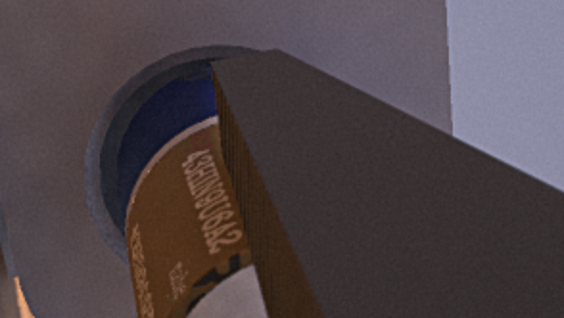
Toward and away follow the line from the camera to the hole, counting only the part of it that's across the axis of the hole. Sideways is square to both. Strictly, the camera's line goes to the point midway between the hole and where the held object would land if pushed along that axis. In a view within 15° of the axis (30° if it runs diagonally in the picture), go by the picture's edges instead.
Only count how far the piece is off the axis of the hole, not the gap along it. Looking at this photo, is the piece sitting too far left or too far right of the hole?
It's sitting too far right.
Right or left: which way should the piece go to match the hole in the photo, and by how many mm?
Left, 1.4 mm
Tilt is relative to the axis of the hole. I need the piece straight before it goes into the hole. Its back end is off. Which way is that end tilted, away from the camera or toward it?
Away from the camera.
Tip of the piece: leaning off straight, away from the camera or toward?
Toward
